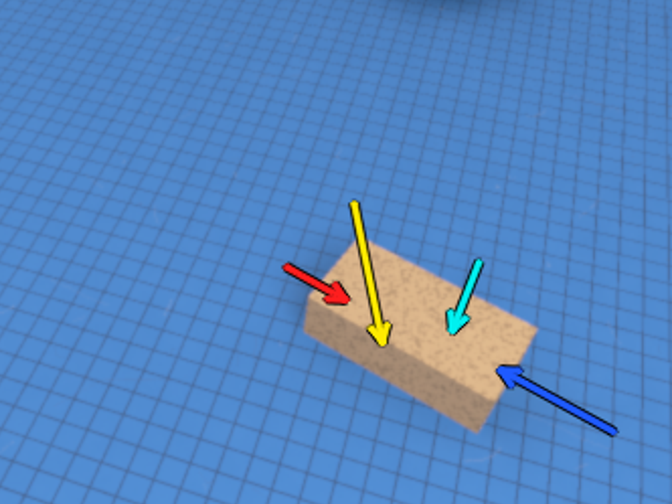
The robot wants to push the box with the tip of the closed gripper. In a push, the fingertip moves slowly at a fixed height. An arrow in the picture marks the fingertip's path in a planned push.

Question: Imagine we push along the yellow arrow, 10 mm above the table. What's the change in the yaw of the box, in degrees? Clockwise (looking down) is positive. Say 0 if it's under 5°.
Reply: -46
